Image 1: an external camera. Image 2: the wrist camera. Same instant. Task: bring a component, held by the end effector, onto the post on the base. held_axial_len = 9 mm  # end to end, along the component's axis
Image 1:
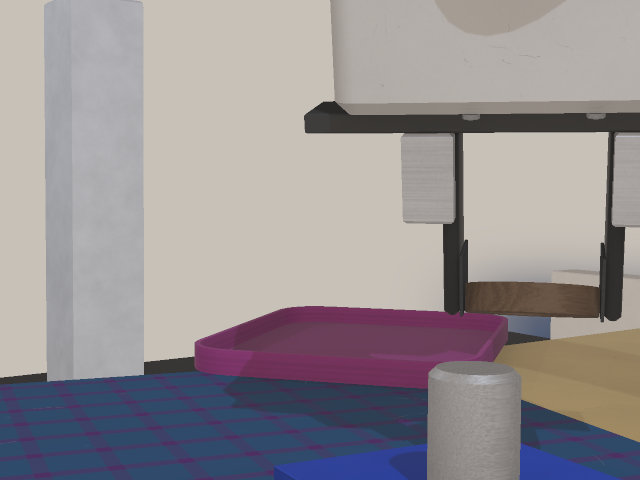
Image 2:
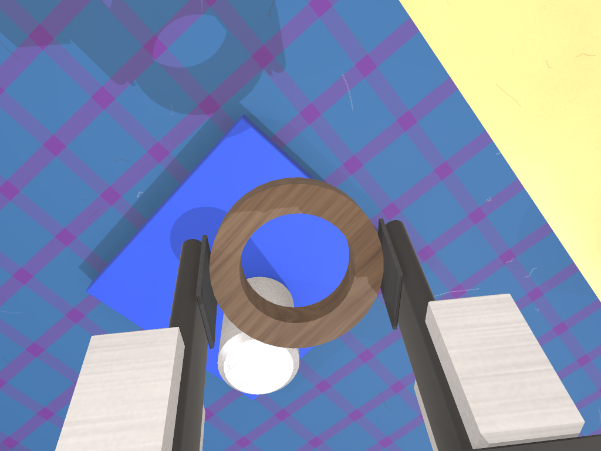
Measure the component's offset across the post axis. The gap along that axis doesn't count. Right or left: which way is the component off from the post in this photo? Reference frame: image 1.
It's off to the right.
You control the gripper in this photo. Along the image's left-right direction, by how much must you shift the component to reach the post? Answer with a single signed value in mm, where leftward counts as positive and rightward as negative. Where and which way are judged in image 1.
+16 mm
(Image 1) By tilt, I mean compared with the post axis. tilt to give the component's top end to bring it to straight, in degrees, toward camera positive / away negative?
+9°
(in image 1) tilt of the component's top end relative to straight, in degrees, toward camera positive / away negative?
-9°
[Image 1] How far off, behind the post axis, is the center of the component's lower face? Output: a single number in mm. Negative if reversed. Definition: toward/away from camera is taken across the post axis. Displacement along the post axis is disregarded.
41
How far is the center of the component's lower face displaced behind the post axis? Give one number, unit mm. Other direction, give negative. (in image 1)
41
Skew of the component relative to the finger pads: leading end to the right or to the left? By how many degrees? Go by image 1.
0 deg
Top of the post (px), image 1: (474, 367)
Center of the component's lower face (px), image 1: (531, 314)
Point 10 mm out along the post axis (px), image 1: (475, 331)
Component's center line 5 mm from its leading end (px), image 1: (531, 298)
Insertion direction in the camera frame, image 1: [-0.01, 1.00, 0.06]
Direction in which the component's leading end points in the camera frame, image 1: [-0.05, 0.99, -0.09]
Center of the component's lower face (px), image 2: (295, 257)
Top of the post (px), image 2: (258, 367)
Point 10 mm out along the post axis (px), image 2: (258, 391)
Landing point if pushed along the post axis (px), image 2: (293, 240)
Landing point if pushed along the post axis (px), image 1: (530, 345)
